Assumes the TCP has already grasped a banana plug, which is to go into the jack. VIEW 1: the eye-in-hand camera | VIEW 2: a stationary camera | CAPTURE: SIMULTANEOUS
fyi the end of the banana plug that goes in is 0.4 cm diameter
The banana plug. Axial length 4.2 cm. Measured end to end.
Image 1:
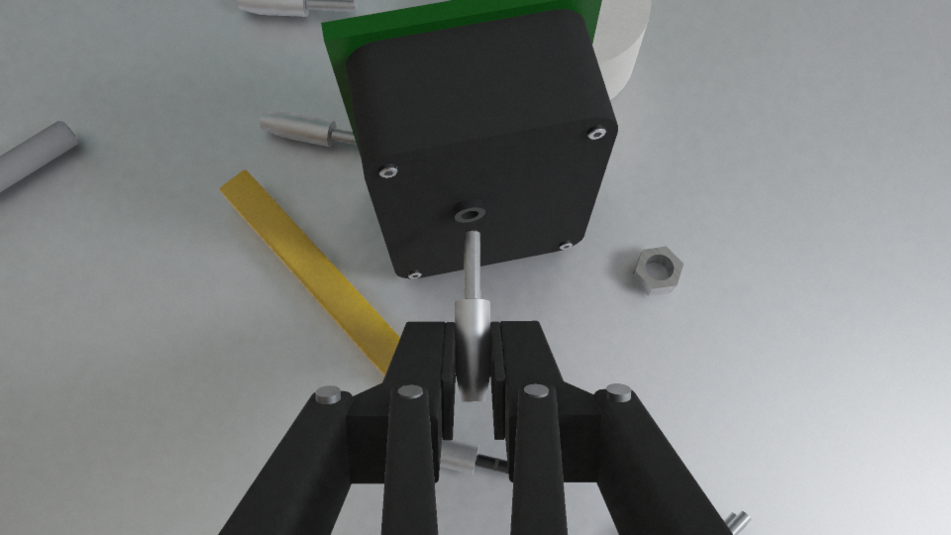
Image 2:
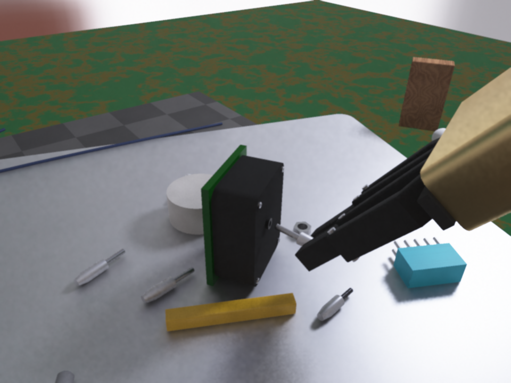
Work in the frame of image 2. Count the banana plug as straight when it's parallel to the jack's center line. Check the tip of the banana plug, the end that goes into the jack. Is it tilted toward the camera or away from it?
Away from it
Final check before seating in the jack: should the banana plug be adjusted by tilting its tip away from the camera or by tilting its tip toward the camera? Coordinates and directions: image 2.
It should be adjusted by tilting its tip 4° toward the camera.
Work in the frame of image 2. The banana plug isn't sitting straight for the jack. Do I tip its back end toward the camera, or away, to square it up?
Away
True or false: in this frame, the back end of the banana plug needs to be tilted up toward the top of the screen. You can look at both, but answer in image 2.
True
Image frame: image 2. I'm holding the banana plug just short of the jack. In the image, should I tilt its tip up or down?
Down
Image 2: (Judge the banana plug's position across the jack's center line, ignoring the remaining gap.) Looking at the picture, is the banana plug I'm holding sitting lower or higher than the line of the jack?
lower
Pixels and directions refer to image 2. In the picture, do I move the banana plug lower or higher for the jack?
Move it higher in the picture.
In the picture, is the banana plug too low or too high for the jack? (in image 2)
It's too low in the picture.
